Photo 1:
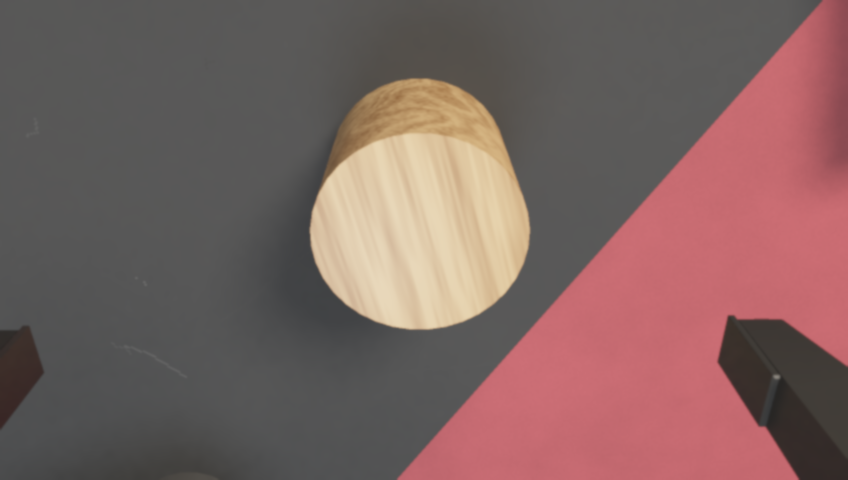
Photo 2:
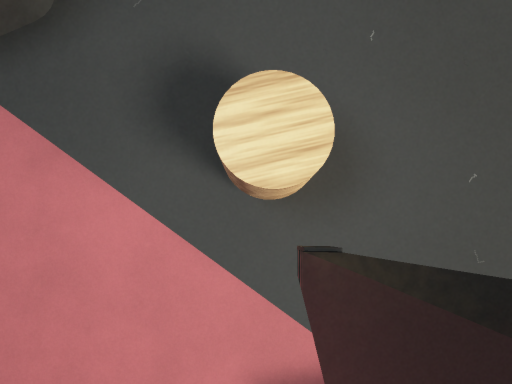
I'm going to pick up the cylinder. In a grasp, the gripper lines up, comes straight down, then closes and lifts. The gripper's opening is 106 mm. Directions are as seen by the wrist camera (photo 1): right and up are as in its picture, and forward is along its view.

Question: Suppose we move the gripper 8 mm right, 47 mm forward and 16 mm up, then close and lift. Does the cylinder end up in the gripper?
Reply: No

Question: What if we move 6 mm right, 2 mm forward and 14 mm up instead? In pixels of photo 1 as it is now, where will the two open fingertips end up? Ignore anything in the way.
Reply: (81, 260) and (751, 250)
